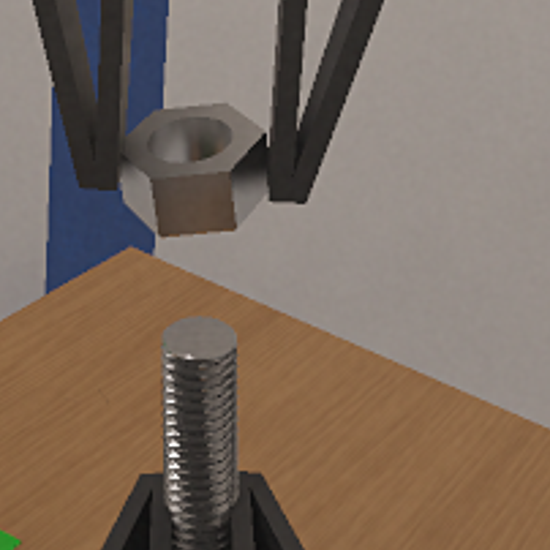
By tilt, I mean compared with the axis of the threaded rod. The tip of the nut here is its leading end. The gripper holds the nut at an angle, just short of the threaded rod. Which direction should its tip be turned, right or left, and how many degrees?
Left, 6 degrees
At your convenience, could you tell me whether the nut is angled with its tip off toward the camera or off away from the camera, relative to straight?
Away
